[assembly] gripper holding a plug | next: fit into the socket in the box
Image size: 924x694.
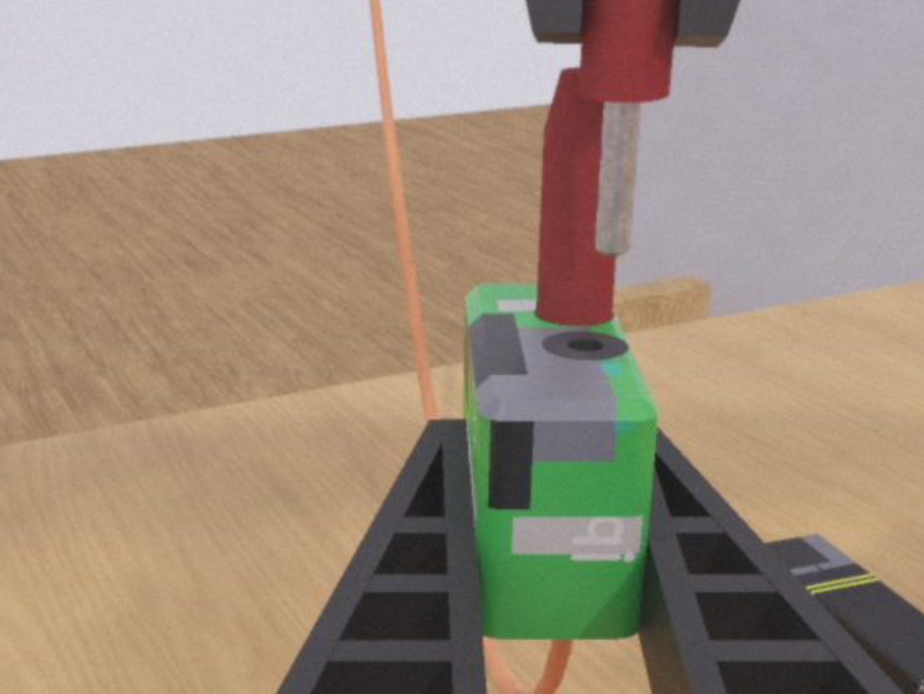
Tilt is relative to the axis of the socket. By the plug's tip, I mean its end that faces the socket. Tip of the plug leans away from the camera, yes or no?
Yes
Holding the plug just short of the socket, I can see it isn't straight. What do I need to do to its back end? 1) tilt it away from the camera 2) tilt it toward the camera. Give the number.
1
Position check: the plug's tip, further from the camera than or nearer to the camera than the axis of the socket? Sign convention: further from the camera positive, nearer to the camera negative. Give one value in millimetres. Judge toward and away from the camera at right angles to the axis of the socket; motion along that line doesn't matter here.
-1.9
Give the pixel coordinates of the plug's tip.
[612, 252]
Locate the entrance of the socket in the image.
[585, 345]
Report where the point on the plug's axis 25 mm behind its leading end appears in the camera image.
[628, 24]
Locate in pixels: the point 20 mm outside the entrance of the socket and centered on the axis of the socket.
[595, 178]
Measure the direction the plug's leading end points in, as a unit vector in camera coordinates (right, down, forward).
[0.01, 0.87, 0.49]
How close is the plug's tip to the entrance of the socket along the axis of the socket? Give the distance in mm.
12.1 mm
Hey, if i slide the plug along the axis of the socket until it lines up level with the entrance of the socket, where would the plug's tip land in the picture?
[605, 351]
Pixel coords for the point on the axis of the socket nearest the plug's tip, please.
[591, 247]
